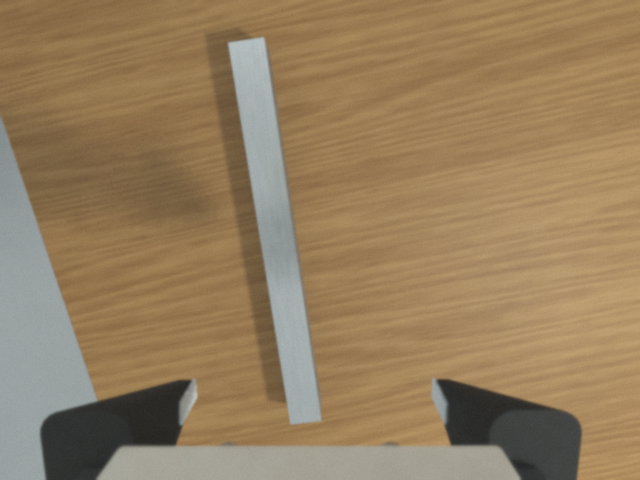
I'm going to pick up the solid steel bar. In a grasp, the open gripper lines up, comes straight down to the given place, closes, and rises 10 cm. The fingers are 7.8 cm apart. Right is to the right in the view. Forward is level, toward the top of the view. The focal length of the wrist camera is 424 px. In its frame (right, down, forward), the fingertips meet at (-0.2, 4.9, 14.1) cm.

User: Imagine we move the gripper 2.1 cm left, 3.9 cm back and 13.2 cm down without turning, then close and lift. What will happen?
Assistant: It swings in the fingers, since they grip too far from its center of mass.
